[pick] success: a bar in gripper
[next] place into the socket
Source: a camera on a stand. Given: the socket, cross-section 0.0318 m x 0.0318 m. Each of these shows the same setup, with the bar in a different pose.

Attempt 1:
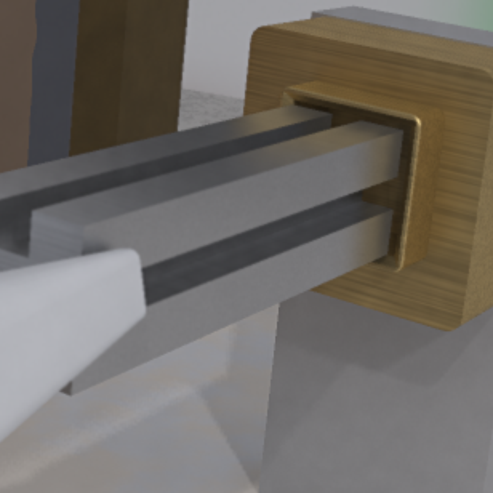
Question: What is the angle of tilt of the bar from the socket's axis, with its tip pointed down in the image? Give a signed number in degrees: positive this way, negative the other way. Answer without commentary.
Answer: 0

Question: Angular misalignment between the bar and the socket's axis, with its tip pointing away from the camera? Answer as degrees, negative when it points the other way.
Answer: 0

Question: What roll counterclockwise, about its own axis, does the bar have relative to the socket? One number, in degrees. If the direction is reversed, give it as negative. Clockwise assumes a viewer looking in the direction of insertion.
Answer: 0

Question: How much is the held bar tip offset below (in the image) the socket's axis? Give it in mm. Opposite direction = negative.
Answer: -0.1

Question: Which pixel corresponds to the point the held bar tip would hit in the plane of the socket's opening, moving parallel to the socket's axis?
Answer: x=339, y=178

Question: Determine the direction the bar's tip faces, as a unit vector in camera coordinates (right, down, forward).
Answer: [0.53, -0.16, 0.83]

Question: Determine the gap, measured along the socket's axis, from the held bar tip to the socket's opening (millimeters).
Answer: 0.2 mm

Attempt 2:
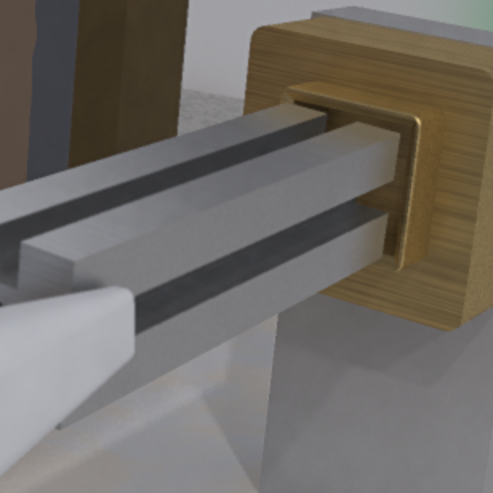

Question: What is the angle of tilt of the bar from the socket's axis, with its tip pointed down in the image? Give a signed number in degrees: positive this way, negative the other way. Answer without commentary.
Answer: -2

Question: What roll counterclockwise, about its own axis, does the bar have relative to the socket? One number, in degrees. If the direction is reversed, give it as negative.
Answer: -2

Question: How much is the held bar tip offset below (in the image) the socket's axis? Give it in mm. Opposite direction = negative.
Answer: -0.3

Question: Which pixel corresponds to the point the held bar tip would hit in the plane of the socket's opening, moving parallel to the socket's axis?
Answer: x=348, y=174

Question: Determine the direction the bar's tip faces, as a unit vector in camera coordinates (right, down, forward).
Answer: [0.53, -0.20, 0.83]

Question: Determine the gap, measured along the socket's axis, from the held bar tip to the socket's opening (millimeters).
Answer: 7.2 mm

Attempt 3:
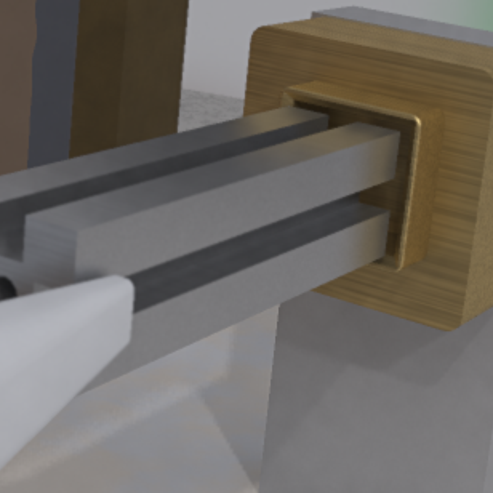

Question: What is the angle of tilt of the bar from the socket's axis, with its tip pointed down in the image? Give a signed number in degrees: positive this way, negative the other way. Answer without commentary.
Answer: 0

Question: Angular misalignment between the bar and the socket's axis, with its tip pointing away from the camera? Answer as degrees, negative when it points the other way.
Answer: 0

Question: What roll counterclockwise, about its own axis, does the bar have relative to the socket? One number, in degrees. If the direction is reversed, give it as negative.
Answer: 0

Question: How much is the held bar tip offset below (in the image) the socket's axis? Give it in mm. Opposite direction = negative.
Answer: 0.0

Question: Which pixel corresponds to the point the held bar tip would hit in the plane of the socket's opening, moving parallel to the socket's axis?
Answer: x=339, y=179

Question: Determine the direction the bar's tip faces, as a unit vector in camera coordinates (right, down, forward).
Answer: [0.53, -0.16, 0.83]

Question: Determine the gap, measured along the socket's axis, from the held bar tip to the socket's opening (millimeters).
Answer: 1.7 mm

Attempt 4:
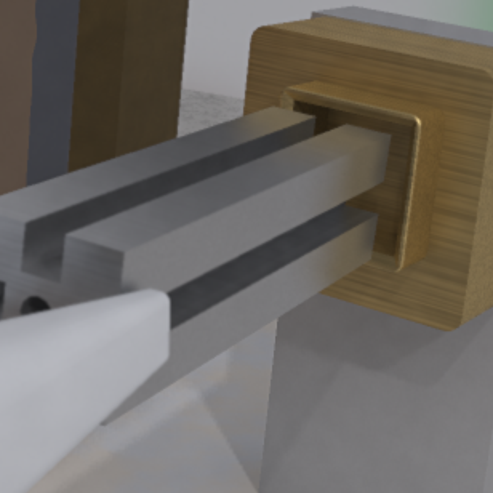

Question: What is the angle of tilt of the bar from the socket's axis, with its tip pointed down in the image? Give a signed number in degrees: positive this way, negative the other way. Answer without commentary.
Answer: -3

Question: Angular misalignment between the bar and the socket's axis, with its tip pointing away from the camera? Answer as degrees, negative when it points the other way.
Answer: 5

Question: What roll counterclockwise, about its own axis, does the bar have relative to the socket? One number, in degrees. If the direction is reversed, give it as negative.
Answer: -2

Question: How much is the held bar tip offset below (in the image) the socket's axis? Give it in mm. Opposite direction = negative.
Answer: -0.6

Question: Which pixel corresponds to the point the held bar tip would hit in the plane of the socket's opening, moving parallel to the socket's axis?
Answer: x=336, y=177

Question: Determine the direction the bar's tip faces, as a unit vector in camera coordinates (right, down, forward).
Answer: [0.44, -0.18, 0.88]

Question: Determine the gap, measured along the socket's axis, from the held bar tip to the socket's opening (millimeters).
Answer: 7.1 mm

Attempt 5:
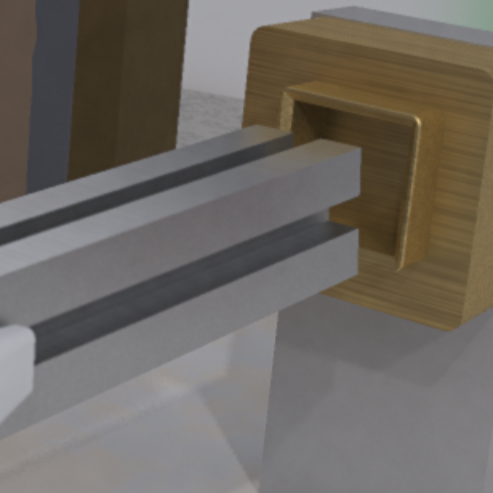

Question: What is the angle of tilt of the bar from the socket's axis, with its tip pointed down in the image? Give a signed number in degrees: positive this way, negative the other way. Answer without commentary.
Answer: -1

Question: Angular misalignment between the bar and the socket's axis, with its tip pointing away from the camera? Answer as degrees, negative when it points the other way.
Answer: -9

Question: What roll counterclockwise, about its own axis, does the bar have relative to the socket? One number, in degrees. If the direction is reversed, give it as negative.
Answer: 3

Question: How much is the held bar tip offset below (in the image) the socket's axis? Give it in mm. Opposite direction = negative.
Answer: 1.7

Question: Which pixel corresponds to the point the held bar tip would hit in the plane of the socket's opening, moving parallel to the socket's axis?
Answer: x=334, y=188

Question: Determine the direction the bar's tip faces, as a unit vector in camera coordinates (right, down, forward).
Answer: [0.64, -0.22, 0.74]

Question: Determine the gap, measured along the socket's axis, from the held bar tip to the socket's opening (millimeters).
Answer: 13.2 mm

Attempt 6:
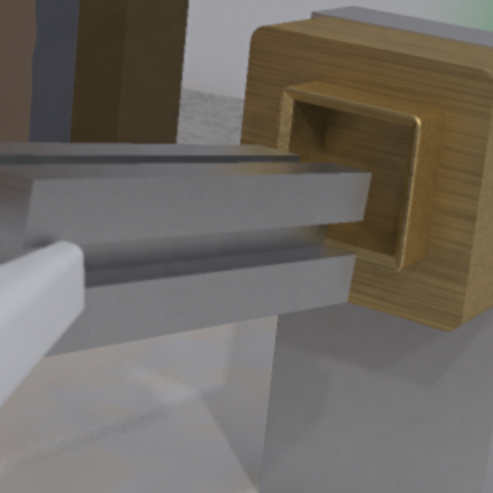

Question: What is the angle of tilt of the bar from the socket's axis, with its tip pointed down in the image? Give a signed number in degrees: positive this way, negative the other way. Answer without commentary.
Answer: 8

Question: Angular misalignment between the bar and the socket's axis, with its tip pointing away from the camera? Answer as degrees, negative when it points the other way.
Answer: 4

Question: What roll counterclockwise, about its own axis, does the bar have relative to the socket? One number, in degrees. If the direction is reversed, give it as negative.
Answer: 0

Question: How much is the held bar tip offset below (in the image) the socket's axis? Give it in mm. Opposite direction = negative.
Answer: 6.6

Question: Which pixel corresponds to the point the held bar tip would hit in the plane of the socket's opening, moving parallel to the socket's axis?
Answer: x=334, y=210

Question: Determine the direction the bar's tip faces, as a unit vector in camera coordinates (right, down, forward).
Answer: [0.52, -0.01, 0.85]

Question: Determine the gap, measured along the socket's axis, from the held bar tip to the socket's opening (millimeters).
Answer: 14.8 mm

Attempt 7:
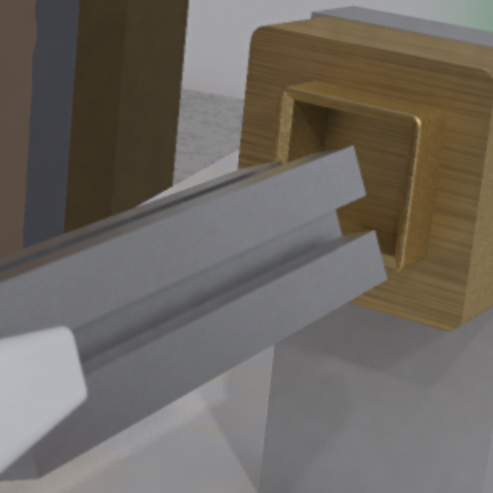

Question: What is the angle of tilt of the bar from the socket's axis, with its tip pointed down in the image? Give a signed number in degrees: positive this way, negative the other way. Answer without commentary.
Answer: -2

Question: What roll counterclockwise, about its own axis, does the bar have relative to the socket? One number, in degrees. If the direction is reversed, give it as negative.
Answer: 23

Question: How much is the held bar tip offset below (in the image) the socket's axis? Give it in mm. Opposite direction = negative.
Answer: 7.3

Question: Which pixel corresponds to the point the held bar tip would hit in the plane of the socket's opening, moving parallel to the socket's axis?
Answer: x=364, y=202

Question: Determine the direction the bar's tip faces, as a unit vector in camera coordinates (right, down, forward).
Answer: [0.53, -0.20, 0.83]

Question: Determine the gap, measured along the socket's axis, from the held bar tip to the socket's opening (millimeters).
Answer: 24.4 mm

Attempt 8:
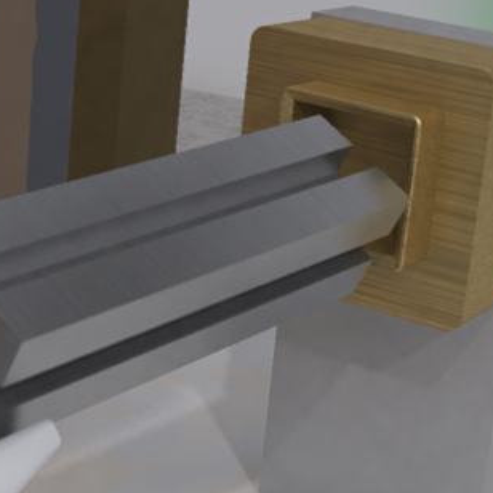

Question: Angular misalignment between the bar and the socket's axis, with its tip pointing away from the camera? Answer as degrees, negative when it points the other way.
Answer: -7

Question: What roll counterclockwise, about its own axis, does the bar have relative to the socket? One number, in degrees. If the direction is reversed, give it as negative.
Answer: -26

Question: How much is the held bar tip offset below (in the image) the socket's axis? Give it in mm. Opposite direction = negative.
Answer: 5.3

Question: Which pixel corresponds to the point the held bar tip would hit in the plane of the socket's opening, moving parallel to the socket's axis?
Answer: x=351, y=198

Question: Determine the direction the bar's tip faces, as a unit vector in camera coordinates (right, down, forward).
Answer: [0.63, -0.19, 0.76]

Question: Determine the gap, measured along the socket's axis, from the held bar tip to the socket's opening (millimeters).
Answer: 7.4 mm
